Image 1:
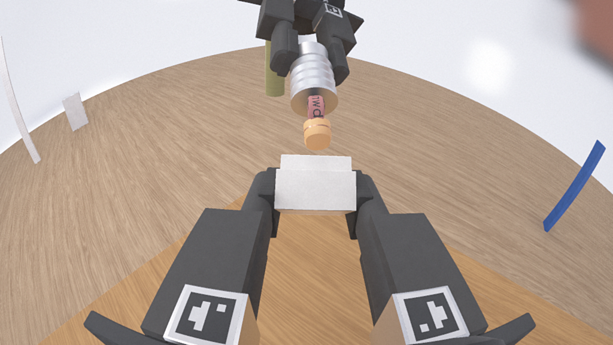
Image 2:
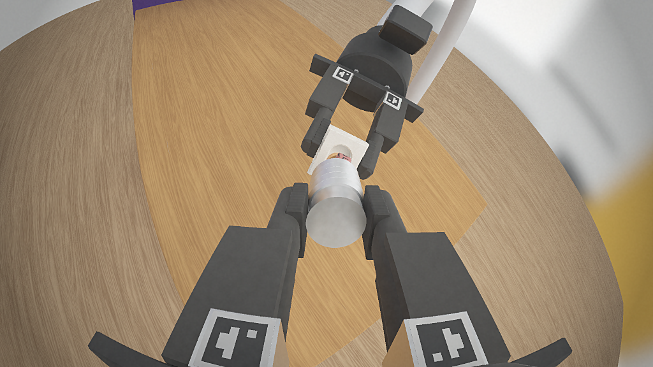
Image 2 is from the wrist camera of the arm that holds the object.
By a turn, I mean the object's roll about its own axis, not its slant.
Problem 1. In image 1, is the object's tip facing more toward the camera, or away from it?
Toward
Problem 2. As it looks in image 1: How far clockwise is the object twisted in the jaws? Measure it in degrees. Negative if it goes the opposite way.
-25
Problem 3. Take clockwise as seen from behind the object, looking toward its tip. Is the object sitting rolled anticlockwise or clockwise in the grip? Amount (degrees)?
25° clockwise
